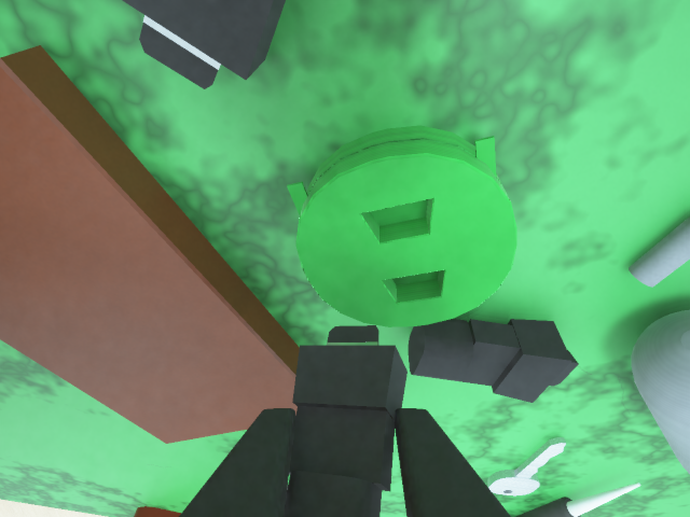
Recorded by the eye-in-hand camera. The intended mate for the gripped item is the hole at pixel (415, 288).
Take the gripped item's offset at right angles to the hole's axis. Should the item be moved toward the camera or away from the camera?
toward the camera
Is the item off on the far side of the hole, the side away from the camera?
Yes
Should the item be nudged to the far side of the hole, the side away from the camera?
No
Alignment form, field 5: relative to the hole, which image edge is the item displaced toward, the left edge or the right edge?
Left edge
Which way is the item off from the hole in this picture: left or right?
left
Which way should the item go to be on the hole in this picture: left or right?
right
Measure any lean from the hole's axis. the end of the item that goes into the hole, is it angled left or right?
right
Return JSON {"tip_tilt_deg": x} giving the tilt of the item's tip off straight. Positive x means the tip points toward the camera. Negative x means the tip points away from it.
{"tip_tilt_deg": 11}
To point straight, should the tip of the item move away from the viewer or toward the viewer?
away
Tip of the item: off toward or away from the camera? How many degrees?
Toward, 11°
